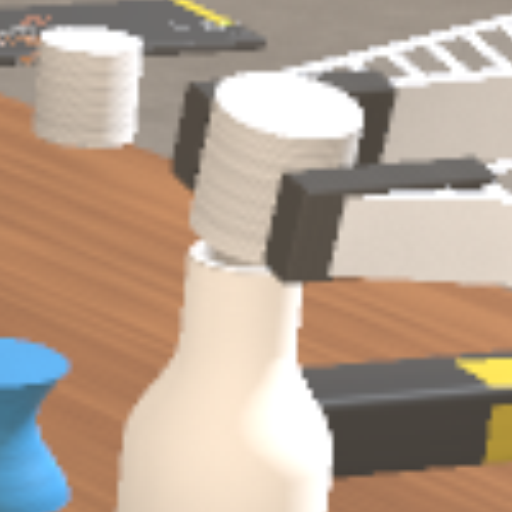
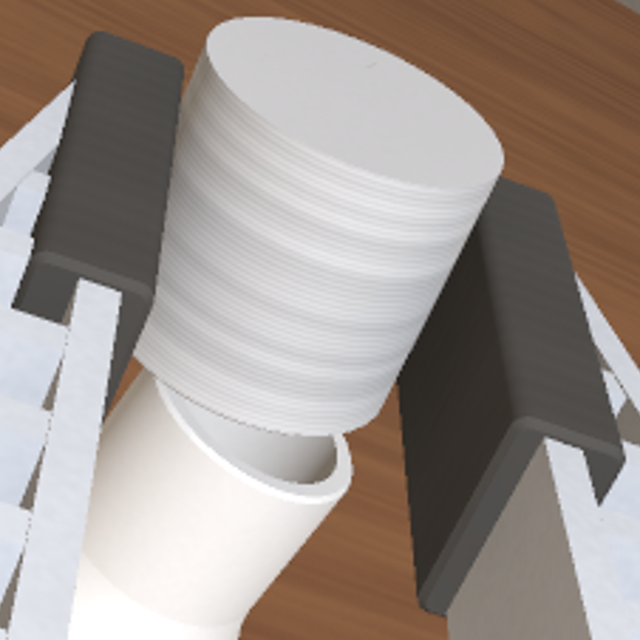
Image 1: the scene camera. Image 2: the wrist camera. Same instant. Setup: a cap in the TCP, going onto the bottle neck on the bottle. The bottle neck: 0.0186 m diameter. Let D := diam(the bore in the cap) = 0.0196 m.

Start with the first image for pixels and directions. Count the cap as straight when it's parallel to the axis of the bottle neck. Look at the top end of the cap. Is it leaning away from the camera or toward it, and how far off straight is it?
Toward the camera, 9.6 degrees
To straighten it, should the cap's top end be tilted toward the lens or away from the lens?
Away from the lens, 9.6 degrees.
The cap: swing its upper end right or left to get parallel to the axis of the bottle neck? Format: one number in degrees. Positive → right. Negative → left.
-5.8
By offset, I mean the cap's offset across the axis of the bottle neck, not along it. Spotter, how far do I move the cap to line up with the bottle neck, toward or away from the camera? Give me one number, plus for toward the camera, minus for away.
-3.7 mm
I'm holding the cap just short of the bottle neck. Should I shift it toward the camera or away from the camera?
I should shift it away from the camera.
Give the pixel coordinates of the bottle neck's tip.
(246, 254)
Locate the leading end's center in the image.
(262, 232)
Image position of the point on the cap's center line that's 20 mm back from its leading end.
(287, 117)
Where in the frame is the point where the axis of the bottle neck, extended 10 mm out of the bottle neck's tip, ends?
(253, 193)
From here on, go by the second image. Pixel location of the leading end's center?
(246, 341)
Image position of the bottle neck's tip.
(257, 412)
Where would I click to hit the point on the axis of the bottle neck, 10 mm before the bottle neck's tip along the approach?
(327, 320)
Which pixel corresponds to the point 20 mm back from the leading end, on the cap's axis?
(345, 123)
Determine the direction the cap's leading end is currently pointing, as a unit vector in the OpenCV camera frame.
[-0.37, 0.83, 0.42]
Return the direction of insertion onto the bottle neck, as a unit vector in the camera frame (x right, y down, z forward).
[-0.55, 0.75, 0.38]
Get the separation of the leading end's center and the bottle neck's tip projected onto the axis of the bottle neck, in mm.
4.9 mm
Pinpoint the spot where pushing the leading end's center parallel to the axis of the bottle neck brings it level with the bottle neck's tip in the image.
(212, 386)
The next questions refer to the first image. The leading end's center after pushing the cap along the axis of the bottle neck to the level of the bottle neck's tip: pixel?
(258, 262)
